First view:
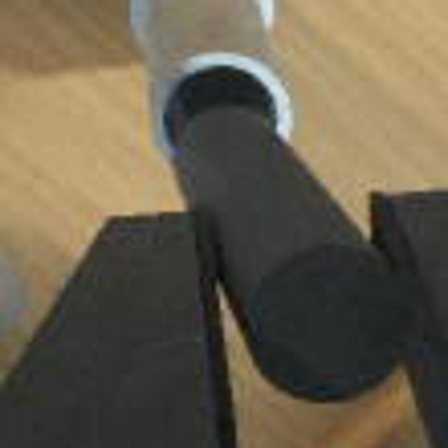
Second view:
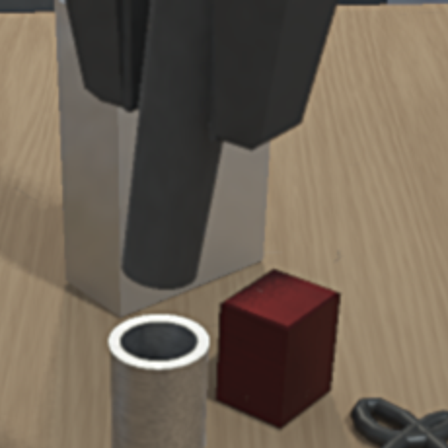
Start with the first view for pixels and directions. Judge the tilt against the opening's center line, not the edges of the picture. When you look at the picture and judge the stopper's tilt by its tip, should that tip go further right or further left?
The tip should go further right.
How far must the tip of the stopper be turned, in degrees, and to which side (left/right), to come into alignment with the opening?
7 degrees, right
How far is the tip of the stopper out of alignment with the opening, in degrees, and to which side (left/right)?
7 degrees, left
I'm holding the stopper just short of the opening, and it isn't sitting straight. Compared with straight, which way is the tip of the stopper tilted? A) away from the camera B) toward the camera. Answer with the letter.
A
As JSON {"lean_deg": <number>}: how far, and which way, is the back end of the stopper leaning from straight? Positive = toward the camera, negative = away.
{"lean_deg": 3}
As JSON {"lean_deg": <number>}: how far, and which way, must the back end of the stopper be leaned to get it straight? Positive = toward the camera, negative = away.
{"lean_deg": -3}
